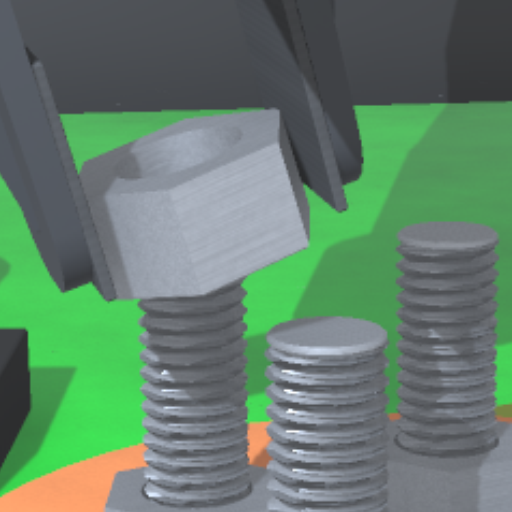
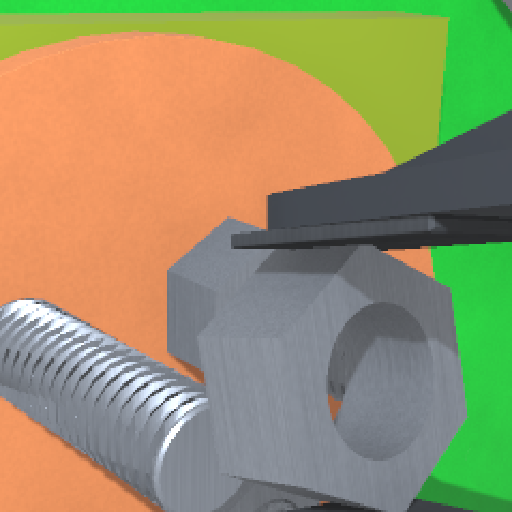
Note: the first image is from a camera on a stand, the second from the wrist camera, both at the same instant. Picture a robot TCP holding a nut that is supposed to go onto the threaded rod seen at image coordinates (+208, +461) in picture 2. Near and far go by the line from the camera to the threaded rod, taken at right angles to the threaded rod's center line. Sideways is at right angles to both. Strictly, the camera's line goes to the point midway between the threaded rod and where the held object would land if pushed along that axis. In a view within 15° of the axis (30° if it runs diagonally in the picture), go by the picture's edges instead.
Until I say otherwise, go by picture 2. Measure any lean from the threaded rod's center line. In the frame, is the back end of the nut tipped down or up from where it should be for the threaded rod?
up

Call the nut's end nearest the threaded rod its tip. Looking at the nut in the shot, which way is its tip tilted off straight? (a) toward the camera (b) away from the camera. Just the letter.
b

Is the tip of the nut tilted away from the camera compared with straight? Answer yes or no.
yes

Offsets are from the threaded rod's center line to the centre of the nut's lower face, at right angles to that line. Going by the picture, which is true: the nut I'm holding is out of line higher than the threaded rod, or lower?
higher

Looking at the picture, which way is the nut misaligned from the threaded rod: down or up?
Up
